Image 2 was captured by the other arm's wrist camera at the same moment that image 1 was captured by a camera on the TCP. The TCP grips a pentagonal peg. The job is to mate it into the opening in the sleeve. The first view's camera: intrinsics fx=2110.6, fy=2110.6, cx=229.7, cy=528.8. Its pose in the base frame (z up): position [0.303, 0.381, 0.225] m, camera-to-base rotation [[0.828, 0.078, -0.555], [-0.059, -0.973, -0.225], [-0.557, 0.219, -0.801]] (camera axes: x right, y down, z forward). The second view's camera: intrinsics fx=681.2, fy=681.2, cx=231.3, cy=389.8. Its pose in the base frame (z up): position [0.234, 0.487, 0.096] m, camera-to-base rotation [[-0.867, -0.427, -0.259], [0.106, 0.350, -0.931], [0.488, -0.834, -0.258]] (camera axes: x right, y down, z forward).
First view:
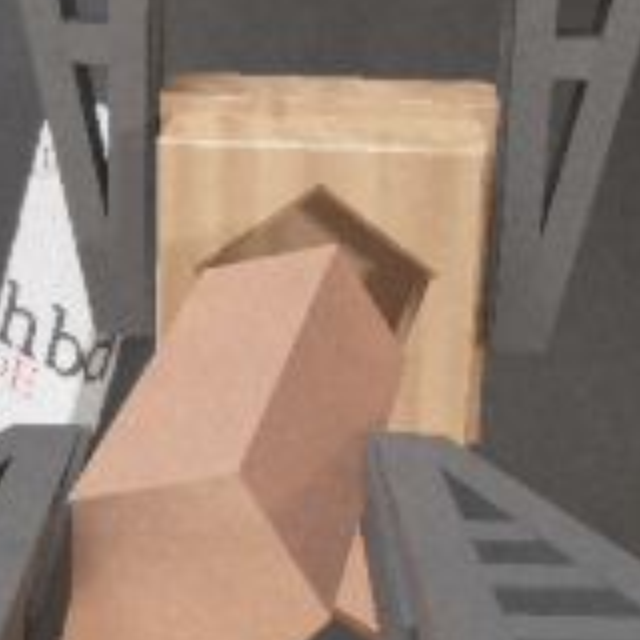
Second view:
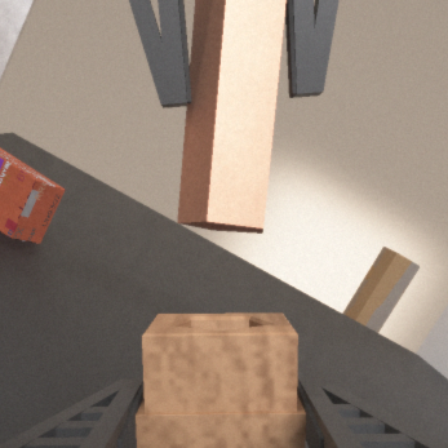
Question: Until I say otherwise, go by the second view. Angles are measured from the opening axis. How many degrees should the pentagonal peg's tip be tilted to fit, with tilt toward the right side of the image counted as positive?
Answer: 6°

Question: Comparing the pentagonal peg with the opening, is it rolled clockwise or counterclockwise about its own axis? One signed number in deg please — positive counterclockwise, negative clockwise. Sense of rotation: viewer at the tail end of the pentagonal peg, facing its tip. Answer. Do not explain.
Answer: -21

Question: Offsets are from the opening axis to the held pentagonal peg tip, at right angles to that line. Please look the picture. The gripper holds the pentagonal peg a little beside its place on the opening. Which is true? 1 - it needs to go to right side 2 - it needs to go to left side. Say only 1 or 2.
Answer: 2

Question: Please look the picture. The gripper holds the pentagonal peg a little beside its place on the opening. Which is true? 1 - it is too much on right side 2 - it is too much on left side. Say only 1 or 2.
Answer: 1

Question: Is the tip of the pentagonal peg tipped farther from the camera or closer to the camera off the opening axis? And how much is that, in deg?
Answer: Closer, 5°

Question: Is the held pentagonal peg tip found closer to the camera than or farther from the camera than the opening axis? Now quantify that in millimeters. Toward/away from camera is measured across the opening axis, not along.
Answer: Closer, 2 mm

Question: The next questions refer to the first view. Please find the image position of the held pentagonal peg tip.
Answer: x=293, y=344

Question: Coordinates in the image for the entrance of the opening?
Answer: x=315, y=311

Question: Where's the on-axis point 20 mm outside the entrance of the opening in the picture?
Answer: x=305, y=376

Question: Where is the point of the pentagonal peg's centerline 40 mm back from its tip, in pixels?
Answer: x=192, y=573

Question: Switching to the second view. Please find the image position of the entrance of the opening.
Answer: x=220, y=322

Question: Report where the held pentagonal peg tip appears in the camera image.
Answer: x=224, y=227

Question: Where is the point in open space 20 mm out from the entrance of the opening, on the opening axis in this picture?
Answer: x=218, y=217

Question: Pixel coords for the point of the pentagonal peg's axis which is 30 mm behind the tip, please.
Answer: x=239, y=59

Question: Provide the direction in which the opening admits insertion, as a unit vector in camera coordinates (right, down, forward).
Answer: [0.01, 0.97, 0.23]

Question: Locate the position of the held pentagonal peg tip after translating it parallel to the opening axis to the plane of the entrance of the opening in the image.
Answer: x=225, y=323

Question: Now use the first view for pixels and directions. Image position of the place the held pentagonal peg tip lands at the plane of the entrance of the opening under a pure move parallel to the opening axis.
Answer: x=303, y=288

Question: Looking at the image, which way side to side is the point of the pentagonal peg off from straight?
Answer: Right

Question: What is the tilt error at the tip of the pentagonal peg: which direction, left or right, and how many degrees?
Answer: Right, 6°

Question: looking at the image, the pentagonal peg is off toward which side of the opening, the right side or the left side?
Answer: the left side

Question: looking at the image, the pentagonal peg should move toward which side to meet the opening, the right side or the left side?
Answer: the right side
